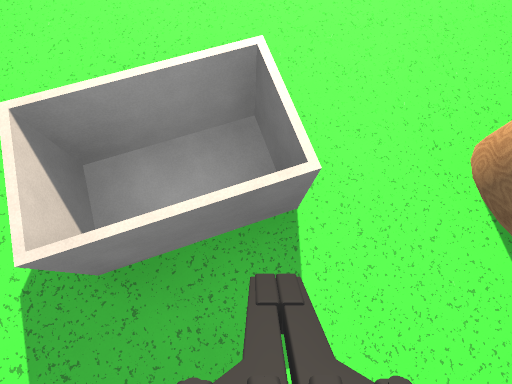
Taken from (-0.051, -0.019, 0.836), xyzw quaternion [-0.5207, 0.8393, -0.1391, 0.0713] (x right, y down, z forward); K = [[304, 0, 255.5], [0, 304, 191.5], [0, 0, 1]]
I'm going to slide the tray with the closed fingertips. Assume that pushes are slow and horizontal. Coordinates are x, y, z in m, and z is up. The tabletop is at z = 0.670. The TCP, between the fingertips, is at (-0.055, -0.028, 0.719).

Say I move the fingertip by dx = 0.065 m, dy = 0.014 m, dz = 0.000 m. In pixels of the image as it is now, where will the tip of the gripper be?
(172, 157)

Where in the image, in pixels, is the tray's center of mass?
(176, 169)

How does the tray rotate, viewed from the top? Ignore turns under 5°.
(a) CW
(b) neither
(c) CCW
b
